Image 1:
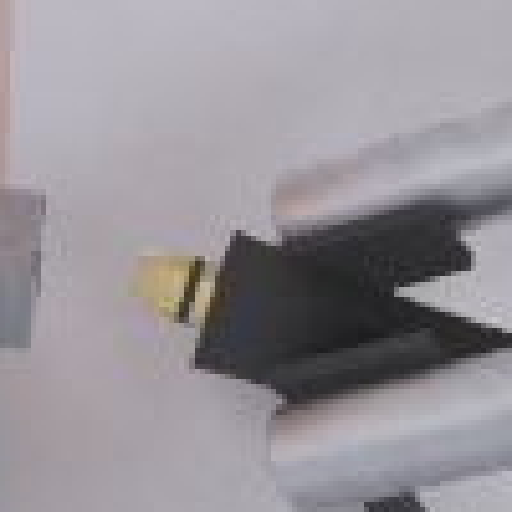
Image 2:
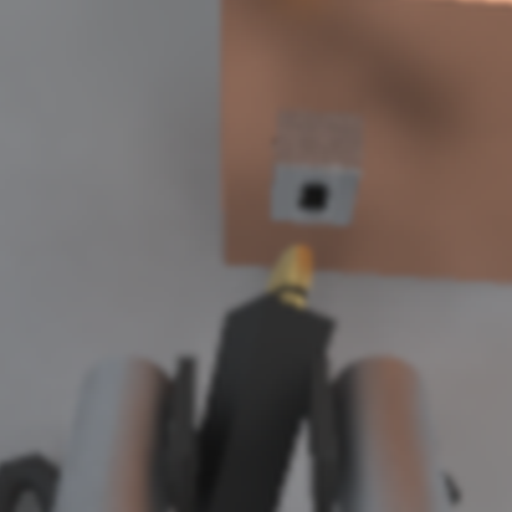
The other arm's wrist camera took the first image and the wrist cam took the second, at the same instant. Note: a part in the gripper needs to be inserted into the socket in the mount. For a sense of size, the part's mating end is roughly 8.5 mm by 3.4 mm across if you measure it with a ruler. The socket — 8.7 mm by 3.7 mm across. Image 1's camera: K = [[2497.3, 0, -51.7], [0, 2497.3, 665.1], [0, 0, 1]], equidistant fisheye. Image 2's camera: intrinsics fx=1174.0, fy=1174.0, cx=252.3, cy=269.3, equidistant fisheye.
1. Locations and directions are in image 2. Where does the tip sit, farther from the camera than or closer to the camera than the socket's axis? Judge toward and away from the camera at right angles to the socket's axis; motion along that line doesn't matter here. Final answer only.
closer

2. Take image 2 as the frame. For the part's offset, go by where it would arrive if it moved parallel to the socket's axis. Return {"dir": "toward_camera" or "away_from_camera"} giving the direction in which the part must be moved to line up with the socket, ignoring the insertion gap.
{"dir": "away_from_camera"}

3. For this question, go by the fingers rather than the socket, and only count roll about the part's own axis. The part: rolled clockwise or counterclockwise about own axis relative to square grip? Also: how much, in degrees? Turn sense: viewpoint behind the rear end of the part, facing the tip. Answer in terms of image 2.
Unclear from this view: probably between 54° clockwise and 19° clockwise. I'd look again from closer, or from another side.

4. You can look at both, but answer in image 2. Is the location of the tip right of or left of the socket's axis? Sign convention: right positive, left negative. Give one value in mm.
-1.8

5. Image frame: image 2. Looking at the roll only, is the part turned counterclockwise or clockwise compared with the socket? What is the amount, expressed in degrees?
Unclear from this view: somewhere between 31° clockwise and 3° counterclockwise. I'd look again from closer, or from another side.

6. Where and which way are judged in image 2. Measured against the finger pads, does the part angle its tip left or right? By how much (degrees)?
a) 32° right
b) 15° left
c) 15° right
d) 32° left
c
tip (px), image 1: (134, 272)
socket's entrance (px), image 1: (38, 273)
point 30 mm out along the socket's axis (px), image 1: (292, 306)
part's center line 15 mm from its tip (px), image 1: (259, 313)
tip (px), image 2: (297, 251)
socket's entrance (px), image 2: (313, 197)
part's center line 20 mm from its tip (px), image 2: (258, 394)
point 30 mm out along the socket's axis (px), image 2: (303, 404)
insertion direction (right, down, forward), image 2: [0.06, -0.91, 0.40]
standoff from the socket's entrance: 11.2 mm
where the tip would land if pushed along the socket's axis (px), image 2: (301, 175)
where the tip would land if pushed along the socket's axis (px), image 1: (37, 260)
